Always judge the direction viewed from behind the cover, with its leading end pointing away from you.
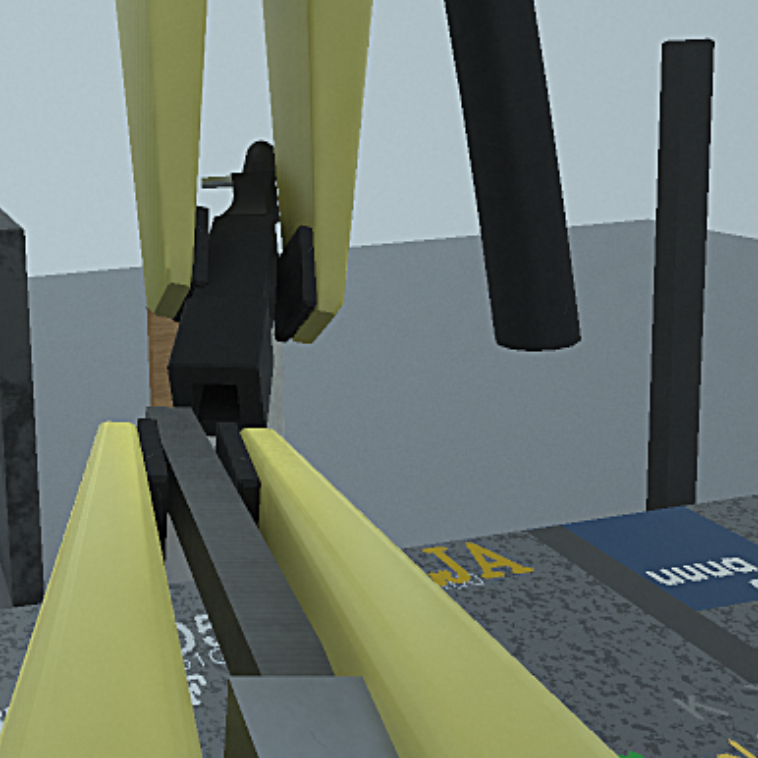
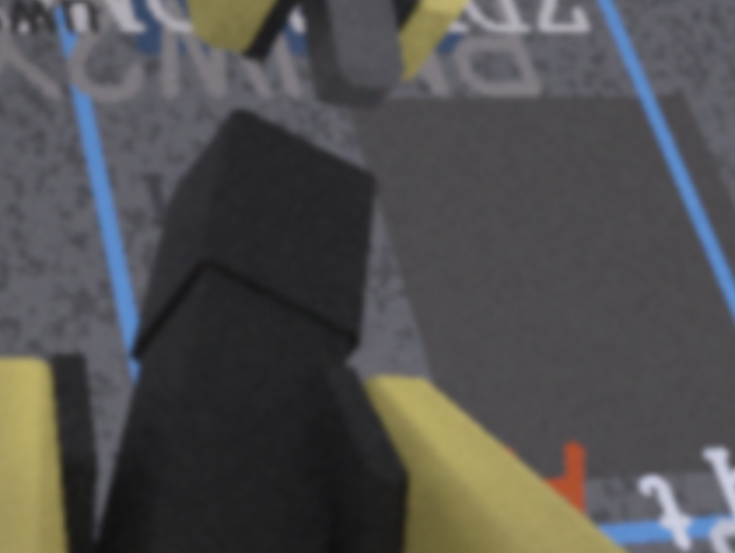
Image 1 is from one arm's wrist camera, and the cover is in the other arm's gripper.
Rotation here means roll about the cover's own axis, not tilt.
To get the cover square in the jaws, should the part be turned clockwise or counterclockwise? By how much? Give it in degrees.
21.9° counterclockwise
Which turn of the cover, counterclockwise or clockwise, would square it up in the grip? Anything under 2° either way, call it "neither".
Counterclockwise
